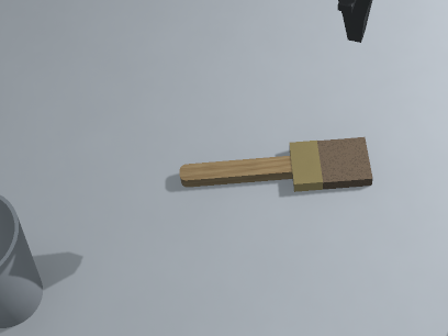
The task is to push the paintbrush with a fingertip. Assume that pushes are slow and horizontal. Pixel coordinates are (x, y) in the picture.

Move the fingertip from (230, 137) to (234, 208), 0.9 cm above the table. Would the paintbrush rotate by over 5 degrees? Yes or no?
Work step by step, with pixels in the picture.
In the picture, it goes mostly down.
The center of mass is at (293, 166).
The push's line passes left of the center of mass.
Pushing down, left of the center of mass, turns it counterclockwise.
Answer: Yes
